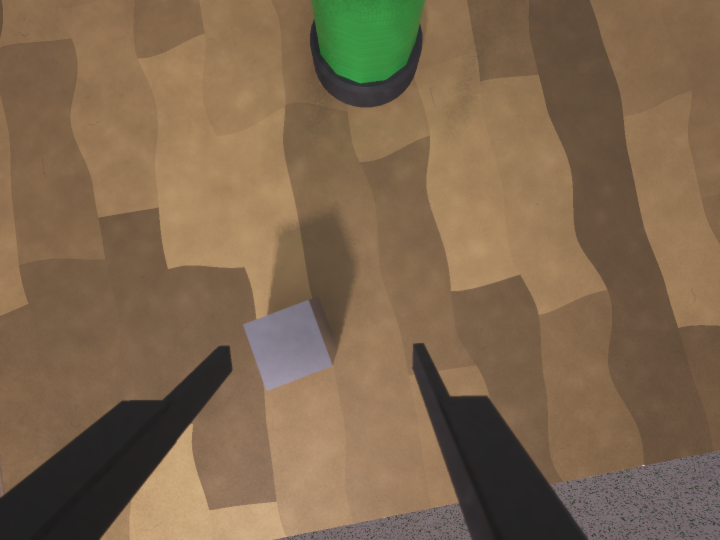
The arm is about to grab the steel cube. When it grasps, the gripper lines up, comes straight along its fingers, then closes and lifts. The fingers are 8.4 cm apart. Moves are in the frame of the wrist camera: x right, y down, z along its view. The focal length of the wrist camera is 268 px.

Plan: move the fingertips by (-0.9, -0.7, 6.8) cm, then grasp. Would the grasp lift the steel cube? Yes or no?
No
